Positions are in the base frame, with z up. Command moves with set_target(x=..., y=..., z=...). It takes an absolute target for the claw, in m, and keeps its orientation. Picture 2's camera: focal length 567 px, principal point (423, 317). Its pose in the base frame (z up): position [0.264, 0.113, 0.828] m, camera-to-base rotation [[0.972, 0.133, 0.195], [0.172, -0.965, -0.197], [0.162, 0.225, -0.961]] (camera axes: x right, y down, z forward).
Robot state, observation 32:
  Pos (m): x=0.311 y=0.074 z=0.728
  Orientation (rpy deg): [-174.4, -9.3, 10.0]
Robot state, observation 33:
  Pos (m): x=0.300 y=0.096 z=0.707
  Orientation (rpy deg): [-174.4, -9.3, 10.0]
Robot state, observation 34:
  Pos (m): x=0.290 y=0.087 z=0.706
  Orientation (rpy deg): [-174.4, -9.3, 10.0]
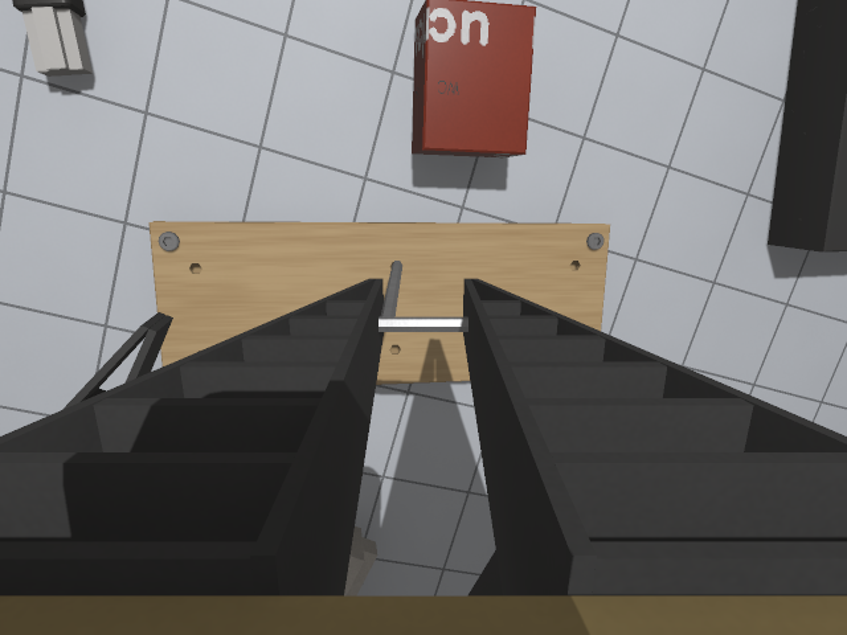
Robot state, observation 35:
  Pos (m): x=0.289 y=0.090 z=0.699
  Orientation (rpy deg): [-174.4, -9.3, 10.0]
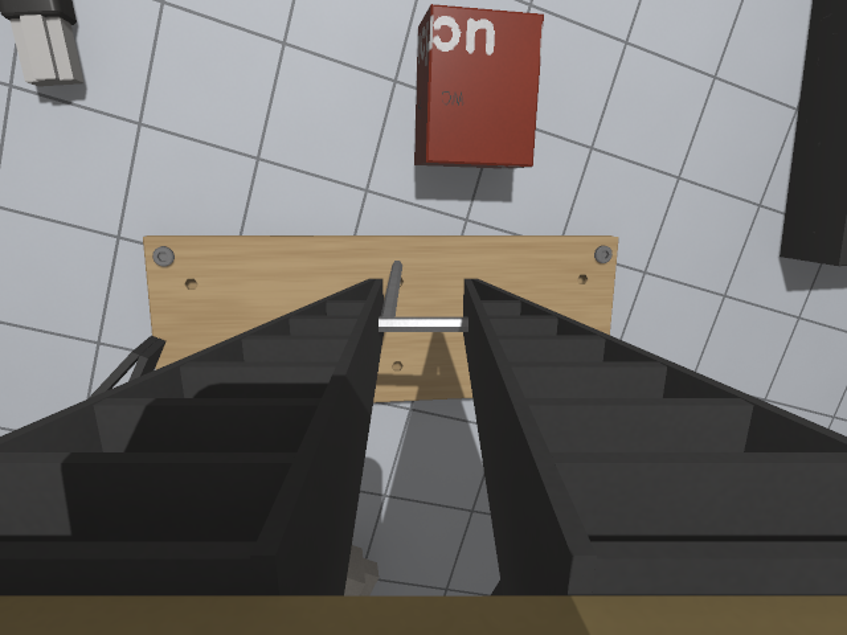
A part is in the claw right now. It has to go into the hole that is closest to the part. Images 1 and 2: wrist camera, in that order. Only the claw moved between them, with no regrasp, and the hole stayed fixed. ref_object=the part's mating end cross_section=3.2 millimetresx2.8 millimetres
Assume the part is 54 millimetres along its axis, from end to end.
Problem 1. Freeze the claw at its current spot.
set_target(x=0.289, y=0.090, z=0.699)

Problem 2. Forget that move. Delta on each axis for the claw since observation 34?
x=-0.001 y=0.003 z=-0.007
